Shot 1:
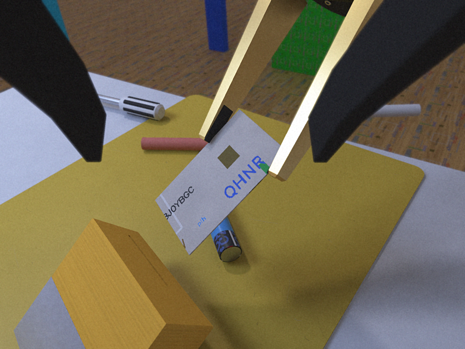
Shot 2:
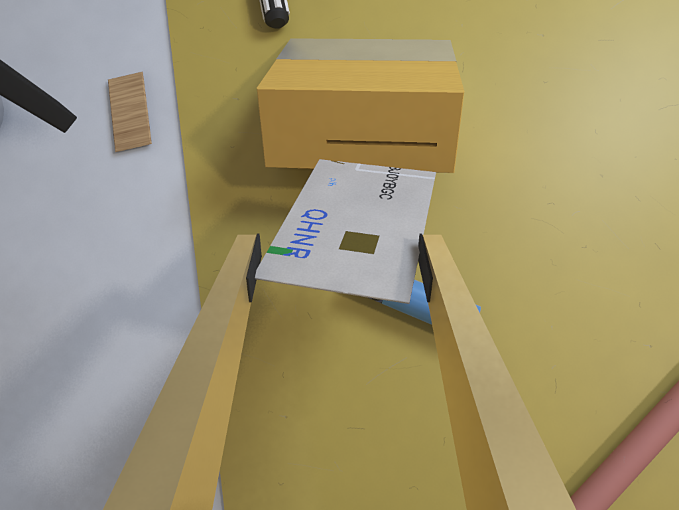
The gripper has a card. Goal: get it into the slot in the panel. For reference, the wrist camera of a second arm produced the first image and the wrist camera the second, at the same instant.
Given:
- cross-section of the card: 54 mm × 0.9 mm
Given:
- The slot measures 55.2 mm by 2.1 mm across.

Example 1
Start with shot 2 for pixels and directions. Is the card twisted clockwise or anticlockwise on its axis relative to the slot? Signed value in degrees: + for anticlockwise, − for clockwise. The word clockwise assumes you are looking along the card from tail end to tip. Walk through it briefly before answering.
Across its tip, its midline runs from (322, 160) to (432, 172)
Matched to the slot, that would run from (322, 160) to (432, 171)
So it's rolled about 1° clockwise
Final answer: -1
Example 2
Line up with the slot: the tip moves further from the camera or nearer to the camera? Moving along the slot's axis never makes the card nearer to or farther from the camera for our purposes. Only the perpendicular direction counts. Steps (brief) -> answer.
Shot 2: tip at (376, 166), slot at (381, 143)
Shot 1: tip at (171, 225), slot at (147, 259)
Let g be the gap along the axis, d the offset away from shot 2's camera, and s the offset to the right in shot 2
s ≈ -1.2 mm
In shot 2 it looks 10.4 mm out along the axis: 0.4 g + 0.92 d + 0.01 s = 10.4
In shot 1 it looks 25.5 mm out along the axis: 0.94 g + 0.24 d + 0.24 s = 25.5
Solving: g = 27.6 mm, d = -0.7 mm
Final answer: Further
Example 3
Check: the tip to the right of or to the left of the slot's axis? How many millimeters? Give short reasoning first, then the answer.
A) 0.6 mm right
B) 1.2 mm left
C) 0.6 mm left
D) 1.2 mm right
Tip at (376, 166), slot at (381, 143)
Gap along the axis ≈ 27.6 mm
Pushed straight in, it lands at (378, 141)
Its miss has a component of 2.4 px to the left
Scale that way ≈ 2.0 px/mm
Offset = 2.4 / 2.0 = 1.2 mm
Final answer: B
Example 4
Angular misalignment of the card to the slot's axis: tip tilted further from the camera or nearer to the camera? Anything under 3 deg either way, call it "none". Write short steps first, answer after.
If it were straight, the card would be seen about 26° from end-on
It's seen about 30° from end-on
Its tail end leans 30 - 26 = 4° further from the camera, so its tip points nearer to the camera
Final answer: Nearer
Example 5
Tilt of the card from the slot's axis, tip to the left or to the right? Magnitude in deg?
8 deg right
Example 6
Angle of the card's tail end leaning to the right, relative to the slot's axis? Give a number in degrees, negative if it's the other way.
-8
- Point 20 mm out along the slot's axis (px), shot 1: (164, 234)
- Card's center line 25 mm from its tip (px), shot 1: (197, 198)
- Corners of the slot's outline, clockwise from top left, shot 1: (128, 235), (130, 235), (169, 286), (166, 286)
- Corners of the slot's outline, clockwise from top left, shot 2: (326, 139), (436, 142), (436, 146), (327, 143)
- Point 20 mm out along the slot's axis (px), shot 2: (379, 160)
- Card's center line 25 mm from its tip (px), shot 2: (365, 194)
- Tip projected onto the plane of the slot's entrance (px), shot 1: (147, 259)
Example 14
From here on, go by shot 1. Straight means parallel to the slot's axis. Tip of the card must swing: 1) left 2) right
2
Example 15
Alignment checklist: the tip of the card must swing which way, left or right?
right
